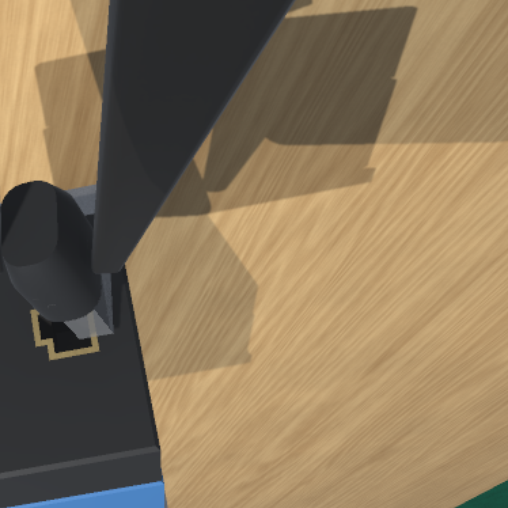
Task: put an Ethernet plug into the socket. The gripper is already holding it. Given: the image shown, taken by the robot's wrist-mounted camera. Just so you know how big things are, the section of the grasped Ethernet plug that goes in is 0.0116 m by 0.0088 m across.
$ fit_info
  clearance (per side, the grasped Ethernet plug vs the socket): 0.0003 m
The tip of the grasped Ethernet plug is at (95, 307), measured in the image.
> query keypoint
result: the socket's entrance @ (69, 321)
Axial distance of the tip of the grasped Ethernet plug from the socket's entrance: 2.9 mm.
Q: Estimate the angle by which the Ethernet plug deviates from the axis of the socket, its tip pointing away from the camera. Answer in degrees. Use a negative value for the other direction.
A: 3

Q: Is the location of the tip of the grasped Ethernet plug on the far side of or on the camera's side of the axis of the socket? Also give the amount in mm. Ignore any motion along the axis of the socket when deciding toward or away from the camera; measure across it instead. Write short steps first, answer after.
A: Tip at (95, 307), socket at (69, 321)
Gap along the axis ≈ 2.9 mm
Pushed straight in, it lands at (96, 315)
Its miss has a component of 0.8 px away from the camera
Scale that way ≈ 4.69 px/mm
Offset = 0.8 / 4.69 = 0.2 mm
Answer: far side, 0.2 mm

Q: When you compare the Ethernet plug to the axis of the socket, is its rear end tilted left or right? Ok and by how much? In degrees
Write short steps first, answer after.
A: Tip at (95, 307)
30 mm back along its center line: (35, 232)
If it were straight, that would be at (79, 210)
The difference has a component of 47.4 px left
At about 6.54 px/mm, that's 47.4 / 6.54 = 7.2 mm
Its rear end leans asin(7.2 / 30) = 14° that way, so its tip points right
Answer: left, 14 deg

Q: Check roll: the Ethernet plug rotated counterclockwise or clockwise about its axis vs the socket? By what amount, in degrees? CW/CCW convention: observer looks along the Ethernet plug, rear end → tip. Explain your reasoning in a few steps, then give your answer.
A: Across its tip, its midline runs from (73, 311) to (118, 303)
Matched to the socket, that would run from (73, 314) to (117, 300)
So it's rolled about 8° clockwise
Answer: clockwise, 8 deg

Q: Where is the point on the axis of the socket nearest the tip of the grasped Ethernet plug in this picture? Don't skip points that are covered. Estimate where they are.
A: (67, 314)
